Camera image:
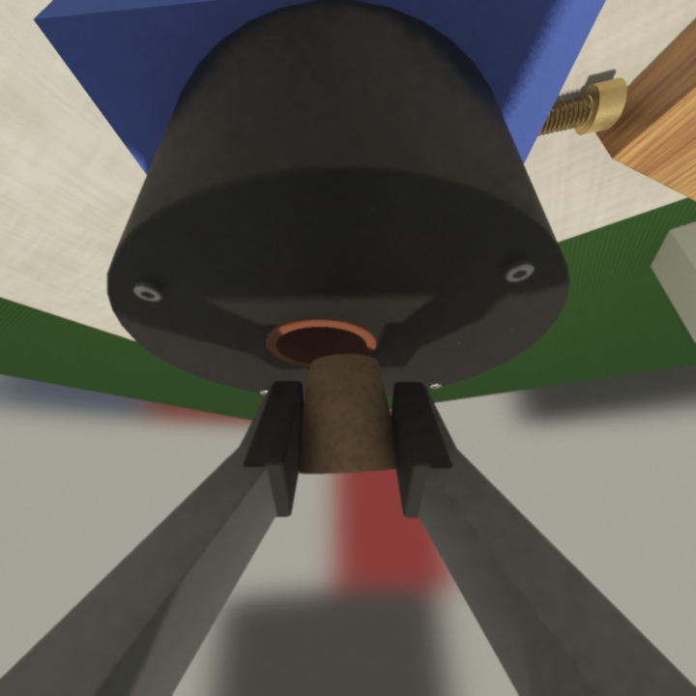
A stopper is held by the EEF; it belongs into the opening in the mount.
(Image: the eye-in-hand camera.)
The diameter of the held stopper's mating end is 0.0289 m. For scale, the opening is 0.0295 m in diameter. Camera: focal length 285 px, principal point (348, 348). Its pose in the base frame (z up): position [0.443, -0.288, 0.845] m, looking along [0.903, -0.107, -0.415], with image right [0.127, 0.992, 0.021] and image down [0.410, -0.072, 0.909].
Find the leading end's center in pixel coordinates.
(344, 365)
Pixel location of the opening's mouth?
(322, 348)
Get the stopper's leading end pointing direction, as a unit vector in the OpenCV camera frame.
[-0.05, -0.93, 0.35]
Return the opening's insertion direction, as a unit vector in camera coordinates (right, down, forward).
[-0.02, -0.91, 0.42]
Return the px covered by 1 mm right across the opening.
3.1
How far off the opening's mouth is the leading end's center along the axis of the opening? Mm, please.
2.5 mm
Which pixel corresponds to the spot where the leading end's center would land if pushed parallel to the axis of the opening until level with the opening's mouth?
(343, 358)
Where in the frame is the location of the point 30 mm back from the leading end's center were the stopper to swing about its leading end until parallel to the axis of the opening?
(345, 456)
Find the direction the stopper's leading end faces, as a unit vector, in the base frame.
[-0.07, -0.02, -1.00]
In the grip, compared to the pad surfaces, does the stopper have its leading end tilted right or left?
left
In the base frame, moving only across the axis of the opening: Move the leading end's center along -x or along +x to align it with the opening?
-x
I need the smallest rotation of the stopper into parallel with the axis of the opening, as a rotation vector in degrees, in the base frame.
[1, -4, 0]
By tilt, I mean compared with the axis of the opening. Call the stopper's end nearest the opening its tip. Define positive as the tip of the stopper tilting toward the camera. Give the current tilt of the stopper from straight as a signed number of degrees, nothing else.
4
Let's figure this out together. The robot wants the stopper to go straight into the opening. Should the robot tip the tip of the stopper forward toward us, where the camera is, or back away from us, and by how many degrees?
Back away from us, 4 degrees.
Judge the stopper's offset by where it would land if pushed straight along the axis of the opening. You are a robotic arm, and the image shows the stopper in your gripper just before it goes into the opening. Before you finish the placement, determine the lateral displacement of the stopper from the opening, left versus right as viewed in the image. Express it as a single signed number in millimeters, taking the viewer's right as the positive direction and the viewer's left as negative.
+7.4 mm
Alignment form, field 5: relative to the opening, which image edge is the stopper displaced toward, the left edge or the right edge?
Right edge
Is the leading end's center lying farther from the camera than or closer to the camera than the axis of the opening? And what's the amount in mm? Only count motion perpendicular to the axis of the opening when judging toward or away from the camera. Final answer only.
farther, 8.7 mm
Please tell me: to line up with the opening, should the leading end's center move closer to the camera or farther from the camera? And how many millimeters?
closer, 8.7 mm
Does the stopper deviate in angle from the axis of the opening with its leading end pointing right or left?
left
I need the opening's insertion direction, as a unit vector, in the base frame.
[0.00, 0.00, -1.00]
